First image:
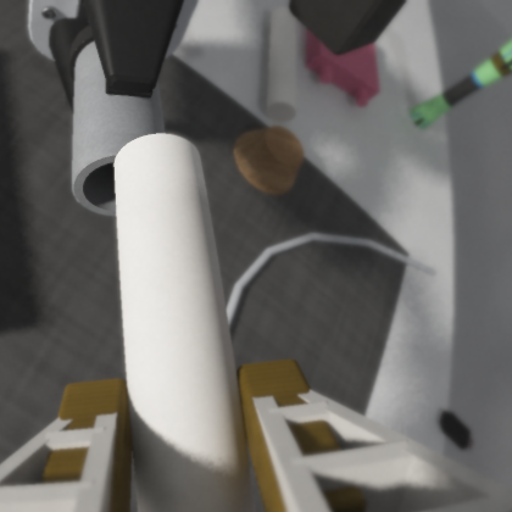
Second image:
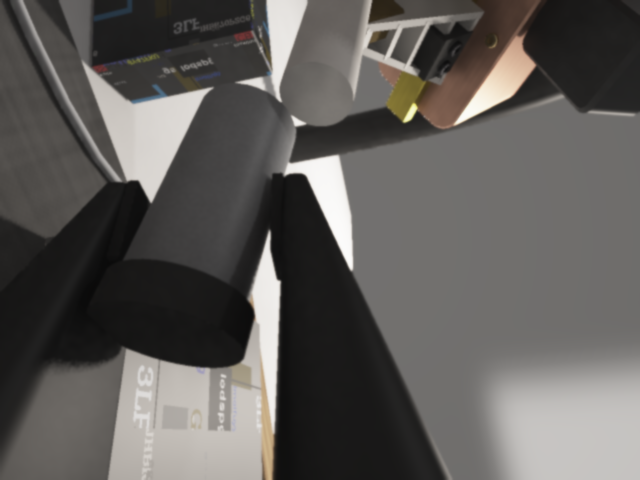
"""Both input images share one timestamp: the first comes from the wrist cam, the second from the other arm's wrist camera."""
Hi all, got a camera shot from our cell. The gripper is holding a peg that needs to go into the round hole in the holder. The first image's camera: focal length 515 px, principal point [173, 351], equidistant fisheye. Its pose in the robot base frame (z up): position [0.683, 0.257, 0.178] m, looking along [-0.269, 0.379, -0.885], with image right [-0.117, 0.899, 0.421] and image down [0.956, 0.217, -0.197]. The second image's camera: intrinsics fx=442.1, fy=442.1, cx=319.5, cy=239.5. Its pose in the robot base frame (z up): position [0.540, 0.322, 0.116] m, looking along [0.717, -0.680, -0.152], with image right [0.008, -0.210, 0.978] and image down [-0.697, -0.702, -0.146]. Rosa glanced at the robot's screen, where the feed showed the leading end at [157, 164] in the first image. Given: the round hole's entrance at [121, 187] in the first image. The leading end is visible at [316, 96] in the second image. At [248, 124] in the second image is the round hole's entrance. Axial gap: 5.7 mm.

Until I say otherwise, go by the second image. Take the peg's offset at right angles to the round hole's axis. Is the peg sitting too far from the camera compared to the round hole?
No
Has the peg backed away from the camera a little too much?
No
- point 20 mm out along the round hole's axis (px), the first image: [127, 269]
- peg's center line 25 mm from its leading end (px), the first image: [171, 282]
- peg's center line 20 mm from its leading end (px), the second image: [329, 42]
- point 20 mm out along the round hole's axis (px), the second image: [269, 68]
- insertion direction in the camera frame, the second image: [-0.16, 0.81, -0.57]
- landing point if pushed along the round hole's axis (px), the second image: [311, 113]
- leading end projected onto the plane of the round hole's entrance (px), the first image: [155, 142]
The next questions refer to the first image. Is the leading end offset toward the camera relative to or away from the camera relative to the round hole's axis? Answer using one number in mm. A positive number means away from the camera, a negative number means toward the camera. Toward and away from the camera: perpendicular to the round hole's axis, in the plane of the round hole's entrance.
-12.5
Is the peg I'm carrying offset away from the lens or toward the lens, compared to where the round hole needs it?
It's offset toward the lens.
